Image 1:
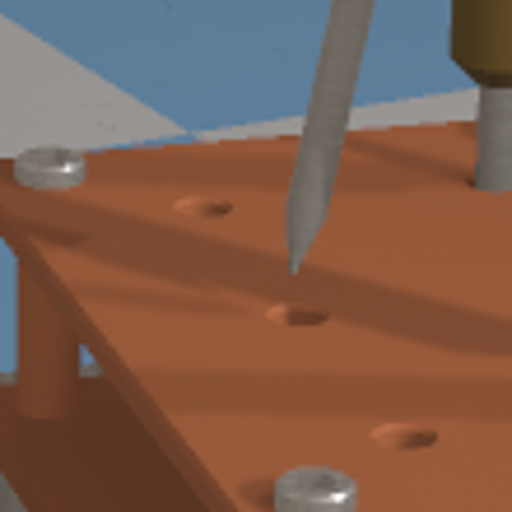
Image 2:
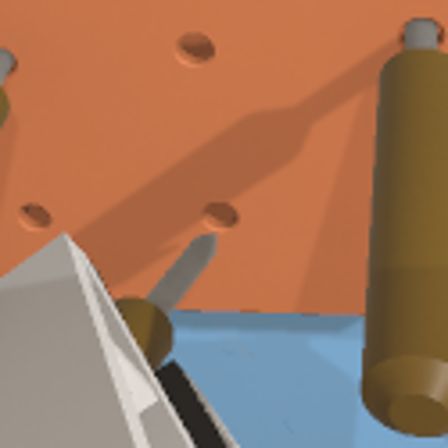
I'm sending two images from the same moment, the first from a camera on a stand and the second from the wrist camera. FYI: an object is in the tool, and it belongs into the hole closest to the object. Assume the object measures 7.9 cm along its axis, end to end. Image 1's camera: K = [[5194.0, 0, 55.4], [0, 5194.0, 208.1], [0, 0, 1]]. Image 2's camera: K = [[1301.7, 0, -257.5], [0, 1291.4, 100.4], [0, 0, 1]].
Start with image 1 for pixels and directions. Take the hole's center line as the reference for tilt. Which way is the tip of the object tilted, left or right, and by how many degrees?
Left, 11 degrees

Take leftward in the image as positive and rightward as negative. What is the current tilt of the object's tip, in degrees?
11°

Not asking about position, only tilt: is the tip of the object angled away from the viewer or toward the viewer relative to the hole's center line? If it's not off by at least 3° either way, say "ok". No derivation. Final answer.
toward

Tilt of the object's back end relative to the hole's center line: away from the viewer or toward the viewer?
away

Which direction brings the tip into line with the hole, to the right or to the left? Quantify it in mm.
0 mm
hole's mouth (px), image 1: (297, 315)
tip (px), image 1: (292, 273)
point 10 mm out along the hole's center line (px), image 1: (301, 183)
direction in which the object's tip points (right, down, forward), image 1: [-0.21, 0.96, 0.16]
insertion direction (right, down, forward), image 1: [-0.01, 0.94, 0.34]
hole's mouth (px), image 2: (219, 217)
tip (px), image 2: (214, 234)
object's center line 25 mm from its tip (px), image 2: (149, 315)
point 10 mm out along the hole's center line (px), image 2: (209, 264)
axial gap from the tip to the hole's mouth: 3 mm
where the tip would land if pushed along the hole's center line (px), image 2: (217, 220)
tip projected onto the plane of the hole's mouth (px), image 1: (290, 314)
